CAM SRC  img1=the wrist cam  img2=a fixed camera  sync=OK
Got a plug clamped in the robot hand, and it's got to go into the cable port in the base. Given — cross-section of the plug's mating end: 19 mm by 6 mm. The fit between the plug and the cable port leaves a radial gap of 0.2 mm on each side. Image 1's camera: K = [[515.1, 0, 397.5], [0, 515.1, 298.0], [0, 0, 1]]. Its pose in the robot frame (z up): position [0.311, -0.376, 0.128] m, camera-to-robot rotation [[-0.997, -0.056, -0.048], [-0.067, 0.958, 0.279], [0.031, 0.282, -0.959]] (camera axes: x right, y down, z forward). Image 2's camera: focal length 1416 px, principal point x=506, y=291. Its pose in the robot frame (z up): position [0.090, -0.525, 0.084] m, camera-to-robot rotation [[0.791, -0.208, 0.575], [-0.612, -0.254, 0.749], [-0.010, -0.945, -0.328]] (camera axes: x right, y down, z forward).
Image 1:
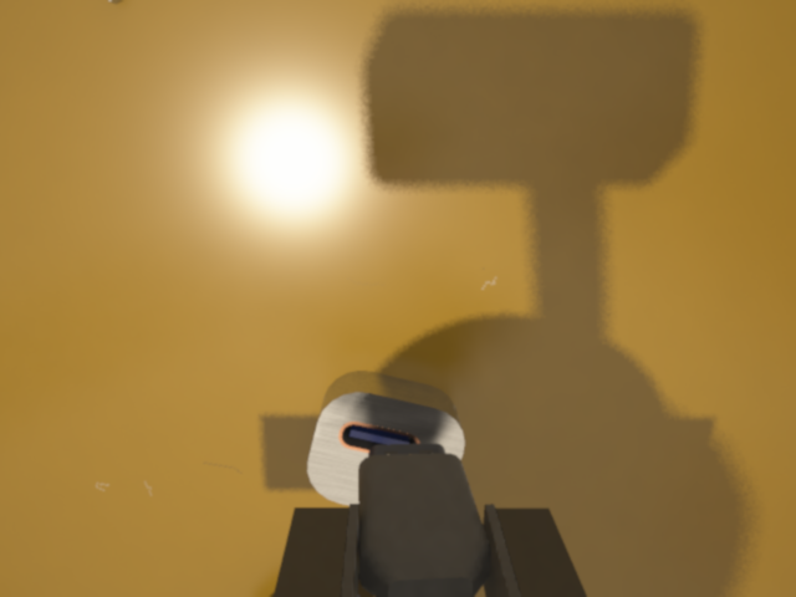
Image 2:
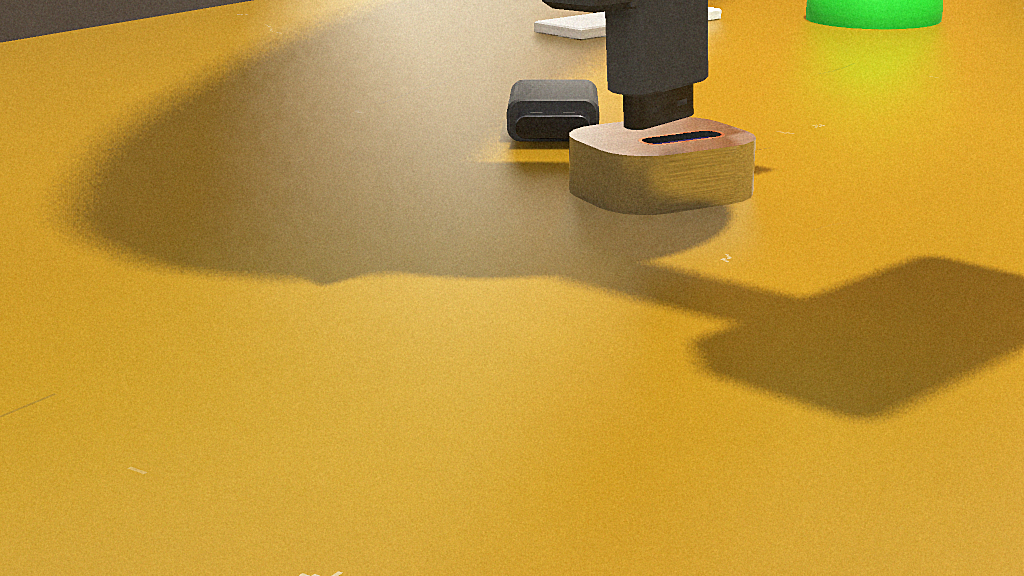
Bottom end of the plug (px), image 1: x=406, y=454
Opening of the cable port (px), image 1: x=379, y=441
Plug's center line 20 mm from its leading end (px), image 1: x=416, y=509
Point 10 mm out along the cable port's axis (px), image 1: x=379, y=464
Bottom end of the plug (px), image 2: x=659, y=120
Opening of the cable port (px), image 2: x=681, y=137
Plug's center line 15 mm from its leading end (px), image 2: x=657, y=52
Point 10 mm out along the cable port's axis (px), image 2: x=683, y=92
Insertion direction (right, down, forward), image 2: [0.01, 0.94, 0.33]
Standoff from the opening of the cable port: 4.6 mm
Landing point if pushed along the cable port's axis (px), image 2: x=658, y=141
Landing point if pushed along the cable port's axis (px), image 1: x=405, y=443

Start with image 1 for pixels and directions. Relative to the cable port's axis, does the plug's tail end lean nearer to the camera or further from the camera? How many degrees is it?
1 degree further

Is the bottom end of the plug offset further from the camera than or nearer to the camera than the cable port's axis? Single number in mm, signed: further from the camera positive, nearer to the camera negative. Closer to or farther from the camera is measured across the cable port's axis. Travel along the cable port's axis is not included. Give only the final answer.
+1.0

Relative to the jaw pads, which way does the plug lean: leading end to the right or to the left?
Left

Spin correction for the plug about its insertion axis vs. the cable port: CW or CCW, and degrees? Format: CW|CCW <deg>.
CW 14

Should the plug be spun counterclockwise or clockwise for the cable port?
Clockwise

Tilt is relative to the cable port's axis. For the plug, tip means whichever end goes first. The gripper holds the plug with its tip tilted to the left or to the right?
The tip is tilted to the left.

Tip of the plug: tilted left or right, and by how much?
Left by 3°

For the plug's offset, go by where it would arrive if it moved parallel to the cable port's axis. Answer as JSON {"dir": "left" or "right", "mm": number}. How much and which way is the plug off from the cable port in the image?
{"dir": "right", "mm": 6.6}

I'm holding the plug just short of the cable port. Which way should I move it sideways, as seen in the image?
Left.
